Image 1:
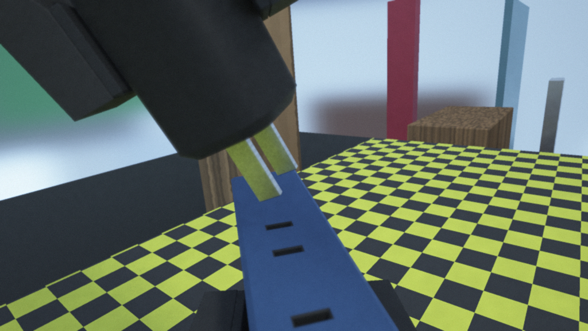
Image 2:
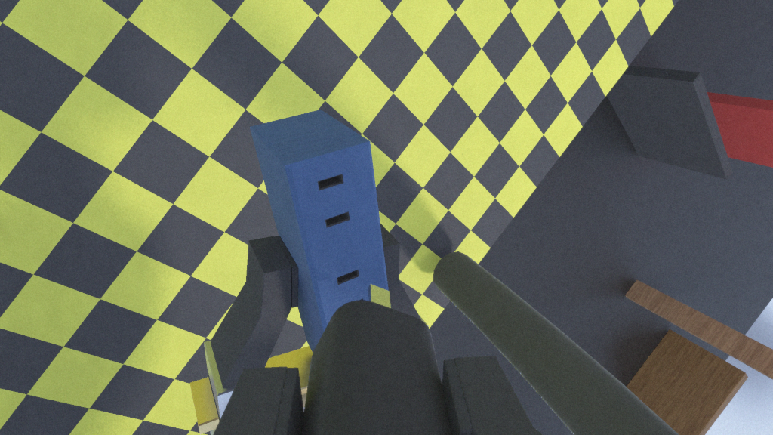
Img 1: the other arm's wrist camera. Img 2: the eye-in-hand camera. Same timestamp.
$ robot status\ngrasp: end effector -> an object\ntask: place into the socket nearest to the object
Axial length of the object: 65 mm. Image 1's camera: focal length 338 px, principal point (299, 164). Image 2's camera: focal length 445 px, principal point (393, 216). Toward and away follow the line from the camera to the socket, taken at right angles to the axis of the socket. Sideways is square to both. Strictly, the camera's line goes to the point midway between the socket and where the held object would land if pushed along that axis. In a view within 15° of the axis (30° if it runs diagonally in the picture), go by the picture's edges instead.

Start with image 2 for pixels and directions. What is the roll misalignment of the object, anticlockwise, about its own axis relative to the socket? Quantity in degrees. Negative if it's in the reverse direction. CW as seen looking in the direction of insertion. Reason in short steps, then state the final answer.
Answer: Across its leading end, its midline runs from (360, 300) to (379, 307)
Matched to the socket, that would run from (359, 305) to (379, 302)
So it's rolled about 33° clockwise
Answer: -33
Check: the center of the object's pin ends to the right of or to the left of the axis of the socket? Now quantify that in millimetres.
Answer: 2.4 mm right
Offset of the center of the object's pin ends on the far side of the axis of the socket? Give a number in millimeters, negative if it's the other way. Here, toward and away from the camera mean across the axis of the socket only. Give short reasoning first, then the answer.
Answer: Image 2: leading end at (369, 304), socket at (350, 291)
Image 1: leading end at (280, 184), socket at (283, 237)
Let g be the gap along the axis, d the offset away from image 2's camera, and s the offset to the right in image 2
s ≈ 2.4 mm
In image 2 it looks 6.6 mm out along the axis: 0.68 g + 0.73 d - 0.01 s = 6.6
In image 1 it looks 13.6 mm out along the axis: 0.85 g - 0.47 d + 0.26 s = 13.6
Solving: g = 13.4 mm, d = -3.4 mm
Answer: -3.4
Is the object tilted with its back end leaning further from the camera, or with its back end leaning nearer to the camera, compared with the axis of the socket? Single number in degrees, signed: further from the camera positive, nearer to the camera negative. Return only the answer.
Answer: -14
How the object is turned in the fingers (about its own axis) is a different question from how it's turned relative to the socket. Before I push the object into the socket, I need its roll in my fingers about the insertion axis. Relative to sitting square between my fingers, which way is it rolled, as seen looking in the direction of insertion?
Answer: Clockwise
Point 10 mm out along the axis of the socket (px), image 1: (280, 203)
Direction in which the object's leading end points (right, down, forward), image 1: [0.48, 0.82, 0.31]
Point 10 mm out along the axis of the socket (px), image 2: (363, 309)
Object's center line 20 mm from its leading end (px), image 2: (371, 349)
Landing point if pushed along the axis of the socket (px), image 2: (351, 281)
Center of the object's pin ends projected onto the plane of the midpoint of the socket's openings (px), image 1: (284, 229)
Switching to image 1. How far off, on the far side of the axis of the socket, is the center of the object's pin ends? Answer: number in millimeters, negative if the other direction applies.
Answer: 4.2
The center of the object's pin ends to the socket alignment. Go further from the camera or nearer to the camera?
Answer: Nearer
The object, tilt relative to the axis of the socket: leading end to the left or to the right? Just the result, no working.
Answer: Right
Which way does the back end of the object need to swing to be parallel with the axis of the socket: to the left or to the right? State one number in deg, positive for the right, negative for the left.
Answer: 25
